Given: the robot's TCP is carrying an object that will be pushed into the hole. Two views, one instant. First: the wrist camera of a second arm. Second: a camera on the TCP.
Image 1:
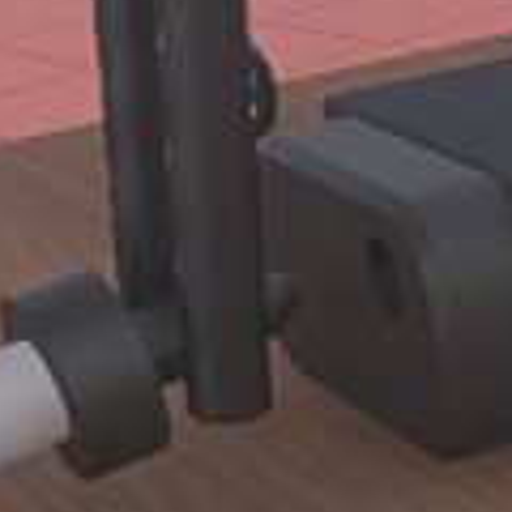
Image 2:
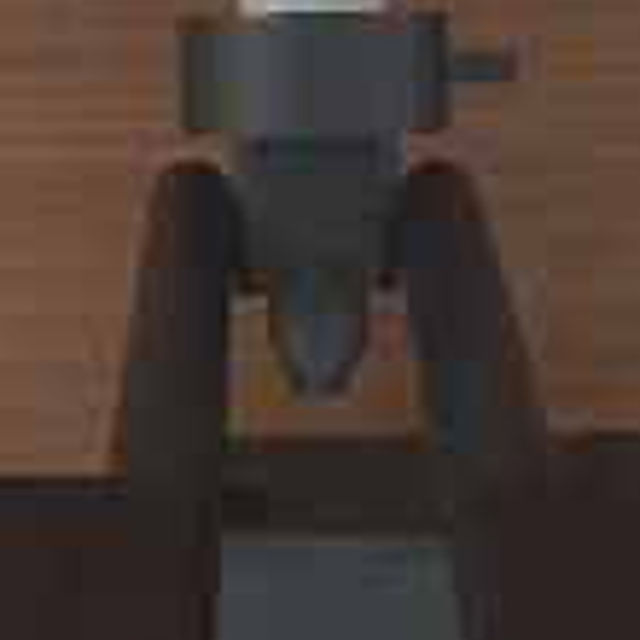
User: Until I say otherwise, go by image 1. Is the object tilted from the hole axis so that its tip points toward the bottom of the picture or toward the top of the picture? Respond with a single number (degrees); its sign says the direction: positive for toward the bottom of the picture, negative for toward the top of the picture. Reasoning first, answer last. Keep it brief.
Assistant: Tip at [293, 290]
30 mm back along its center line: [50, 388]
If it were straight, that would be at [40, 354]
The difference has a component of 35.5 px toward the bottom of the picture
At about 9.35 px/mm, that's 35.5 / 9.35 = 3.8 mm
Its back end leans asin(3.8 / 30) = 7° that way, so its tip points toward the top of the picture
Answer: -7
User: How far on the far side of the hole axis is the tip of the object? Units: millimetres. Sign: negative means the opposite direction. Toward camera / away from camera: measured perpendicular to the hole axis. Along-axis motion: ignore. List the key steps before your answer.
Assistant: Image 1: tip at [293, 290], hole at [384, 277]
Image 2: tip at [318, 393], hole at [256, 504]
Let g be the gap along the axis, d the offset away from image 1's camera, and s the offset downward in image 1
s ≈ -1.1 mm
In image 1 it looks 10.5 mm out along the axis: 0.93 g + 0.37 d = 10.5
In image 2 it looks 5.0 mm across the axis (right is positive): 0.95 d - 0.31 s = 5.0
Solving: g = 9.3 mm, d = 4.9 mm
Answer: 4.9
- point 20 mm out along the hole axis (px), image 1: [221, 319]
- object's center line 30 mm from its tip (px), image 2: [313, 23]
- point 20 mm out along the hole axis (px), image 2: [256, 266]
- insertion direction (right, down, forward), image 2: [0.01, 1.00, 0.09]
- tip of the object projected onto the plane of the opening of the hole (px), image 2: [318, 502]
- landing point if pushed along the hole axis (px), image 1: [367, 272]
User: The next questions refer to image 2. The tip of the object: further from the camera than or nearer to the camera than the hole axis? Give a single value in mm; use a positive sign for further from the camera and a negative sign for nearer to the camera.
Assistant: 0.6
